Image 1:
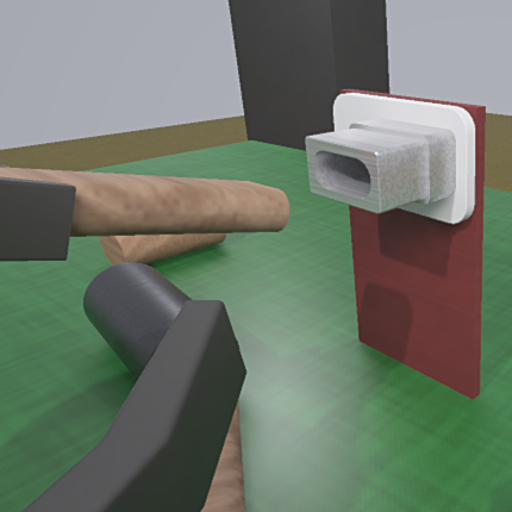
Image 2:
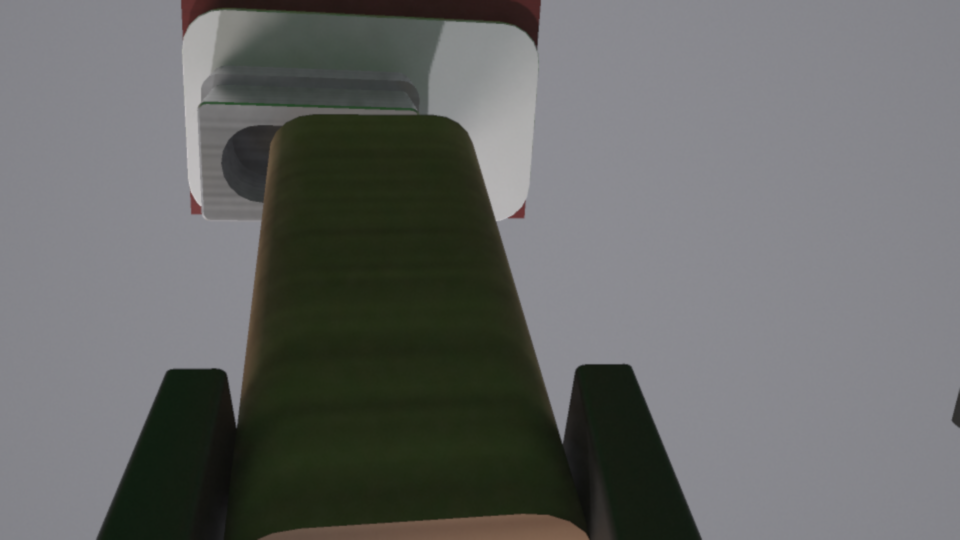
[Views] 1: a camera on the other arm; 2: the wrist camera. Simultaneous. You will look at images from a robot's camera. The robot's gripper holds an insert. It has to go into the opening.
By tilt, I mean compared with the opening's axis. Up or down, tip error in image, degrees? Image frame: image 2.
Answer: Up 15.0°

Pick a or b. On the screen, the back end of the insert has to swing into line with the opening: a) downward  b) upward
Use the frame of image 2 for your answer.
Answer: b

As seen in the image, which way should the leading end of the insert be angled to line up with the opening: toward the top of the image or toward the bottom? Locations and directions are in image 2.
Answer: bottom

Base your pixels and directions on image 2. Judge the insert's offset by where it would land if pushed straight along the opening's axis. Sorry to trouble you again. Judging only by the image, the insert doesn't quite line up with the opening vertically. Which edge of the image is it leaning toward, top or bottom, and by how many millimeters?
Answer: Top, 6.5 mm

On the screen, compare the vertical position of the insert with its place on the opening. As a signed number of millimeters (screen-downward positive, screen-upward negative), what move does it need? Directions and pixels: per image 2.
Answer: +6.5 mm

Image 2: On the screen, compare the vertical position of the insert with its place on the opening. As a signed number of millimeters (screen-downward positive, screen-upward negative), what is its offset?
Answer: -6.5 mm

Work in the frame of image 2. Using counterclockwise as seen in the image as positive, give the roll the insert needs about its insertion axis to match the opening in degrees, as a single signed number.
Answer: -1.8

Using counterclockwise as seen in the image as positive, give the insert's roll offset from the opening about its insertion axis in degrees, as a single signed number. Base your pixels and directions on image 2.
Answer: 1.8

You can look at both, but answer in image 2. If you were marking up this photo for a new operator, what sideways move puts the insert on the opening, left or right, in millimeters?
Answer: Left, 9.7 mm
